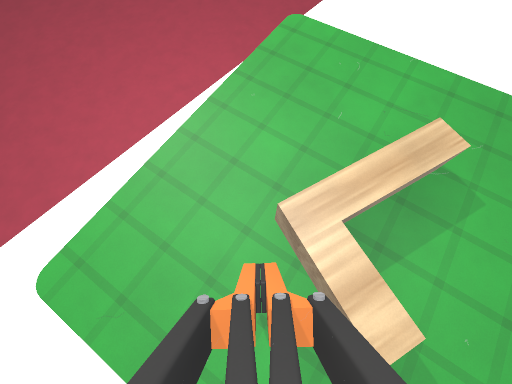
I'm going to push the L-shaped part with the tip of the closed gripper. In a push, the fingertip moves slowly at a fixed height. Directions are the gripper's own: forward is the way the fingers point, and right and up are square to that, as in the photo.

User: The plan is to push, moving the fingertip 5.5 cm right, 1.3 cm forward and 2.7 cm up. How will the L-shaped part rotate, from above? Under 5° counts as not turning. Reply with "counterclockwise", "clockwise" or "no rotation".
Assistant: no rotation
